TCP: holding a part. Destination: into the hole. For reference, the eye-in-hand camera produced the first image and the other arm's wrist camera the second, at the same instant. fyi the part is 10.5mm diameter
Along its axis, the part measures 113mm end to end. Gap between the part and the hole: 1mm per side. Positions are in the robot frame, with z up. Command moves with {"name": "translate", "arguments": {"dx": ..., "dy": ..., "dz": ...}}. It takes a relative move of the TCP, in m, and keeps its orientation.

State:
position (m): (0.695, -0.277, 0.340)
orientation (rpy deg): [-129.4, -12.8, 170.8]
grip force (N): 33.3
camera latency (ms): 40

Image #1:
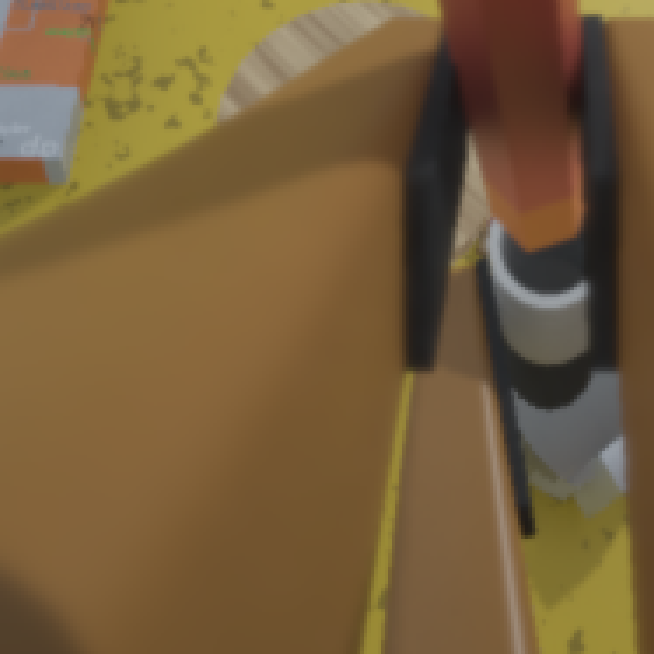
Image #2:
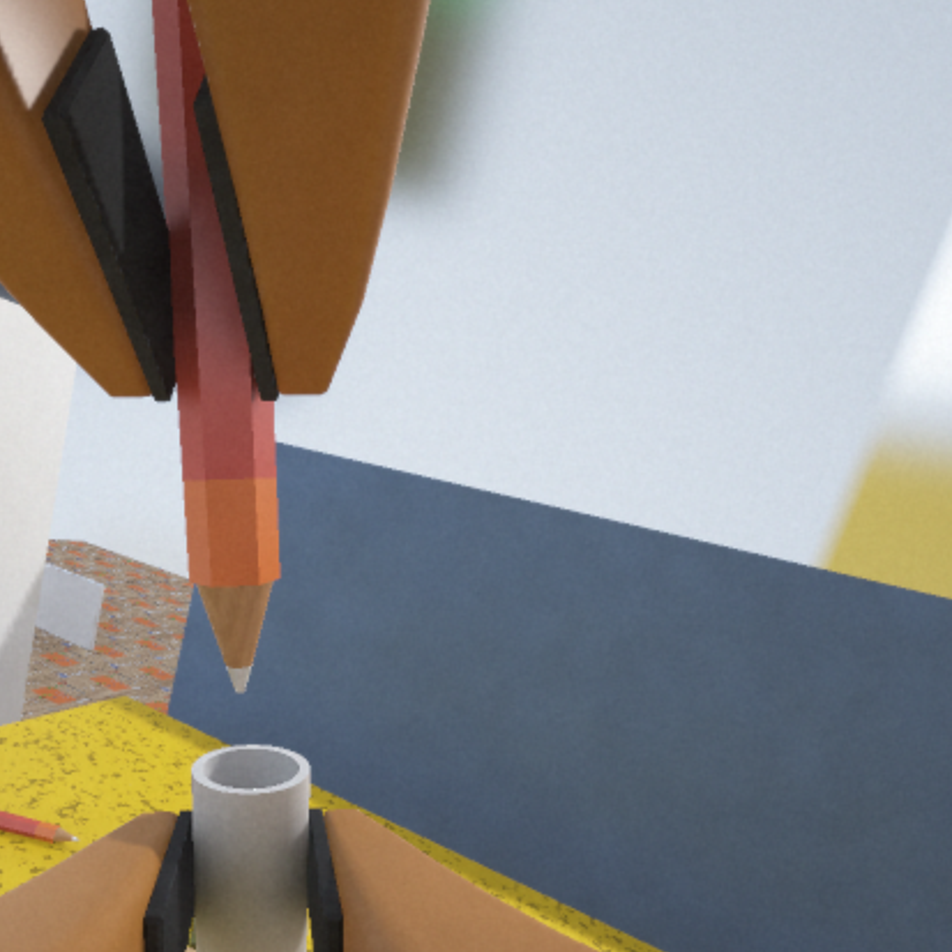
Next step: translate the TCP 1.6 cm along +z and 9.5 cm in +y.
{"name": "translate", "arguments": {"dx": 0.000, "dy": 0.095, "dz": 0.016}}
